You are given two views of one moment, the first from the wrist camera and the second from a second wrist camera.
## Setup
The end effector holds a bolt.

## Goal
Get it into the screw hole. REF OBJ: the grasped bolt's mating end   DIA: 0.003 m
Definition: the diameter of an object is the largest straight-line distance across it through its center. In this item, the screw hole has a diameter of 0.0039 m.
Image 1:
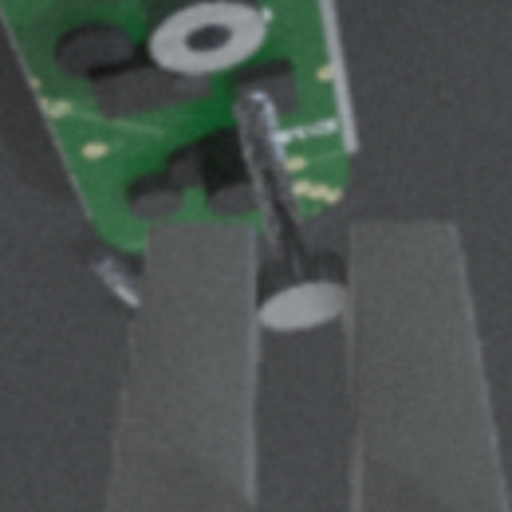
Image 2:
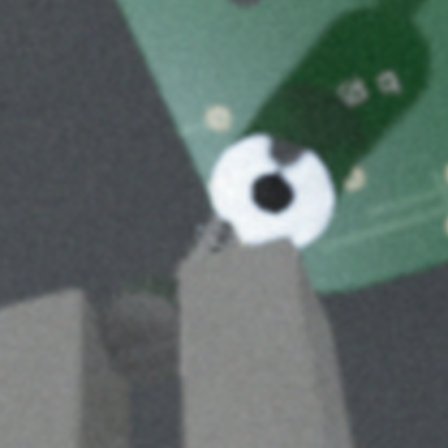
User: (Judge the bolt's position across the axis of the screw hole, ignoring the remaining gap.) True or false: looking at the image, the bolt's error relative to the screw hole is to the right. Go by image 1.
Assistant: True

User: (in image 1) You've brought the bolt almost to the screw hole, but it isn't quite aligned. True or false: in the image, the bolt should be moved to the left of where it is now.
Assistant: True

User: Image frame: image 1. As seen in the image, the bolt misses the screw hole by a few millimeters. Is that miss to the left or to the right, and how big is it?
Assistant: To the right, 2.2 mm
